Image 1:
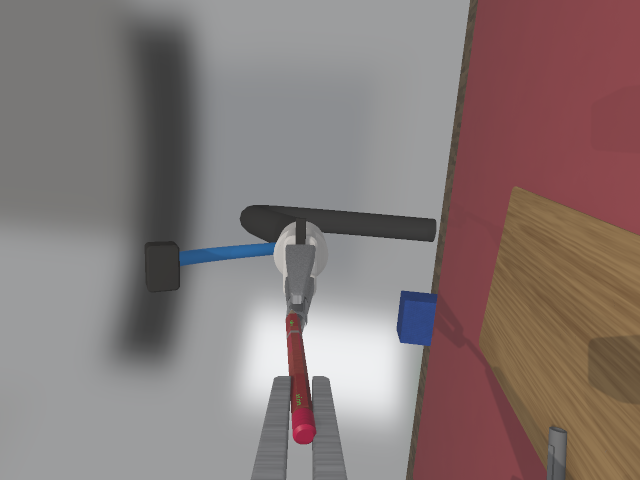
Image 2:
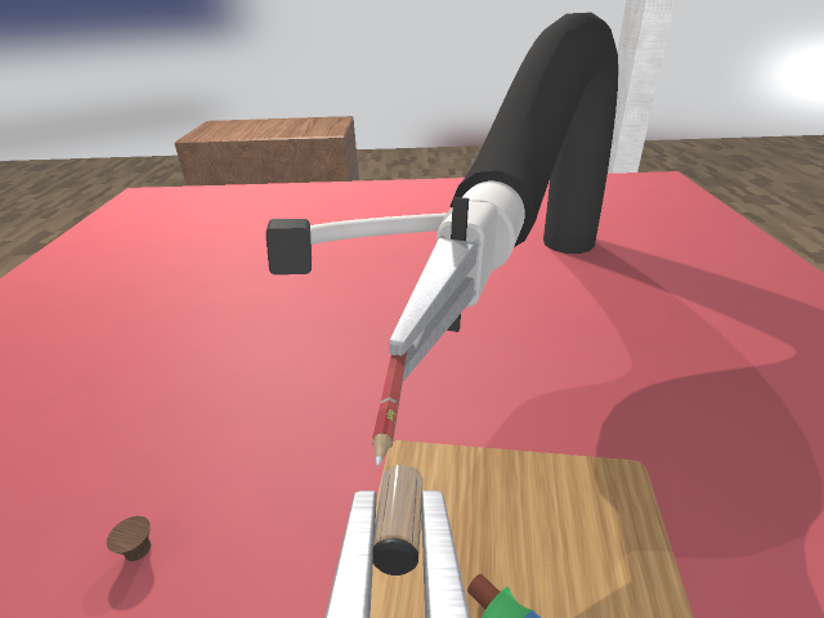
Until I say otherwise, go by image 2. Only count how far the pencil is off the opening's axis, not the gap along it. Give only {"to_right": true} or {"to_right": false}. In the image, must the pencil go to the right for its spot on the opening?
{"to_right": true}
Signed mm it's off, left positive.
8.1 mm
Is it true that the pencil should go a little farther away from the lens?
Yes
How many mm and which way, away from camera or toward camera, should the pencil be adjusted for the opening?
1.9 mm away from the camera.
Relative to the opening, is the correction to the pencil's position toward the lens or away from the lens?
Away from the lens
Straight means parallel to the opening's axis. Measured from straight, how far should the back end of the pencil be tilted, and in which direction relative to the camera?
5°, toward the camera
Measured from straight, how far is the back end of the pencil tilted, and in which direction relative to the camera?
5°, away from the camera
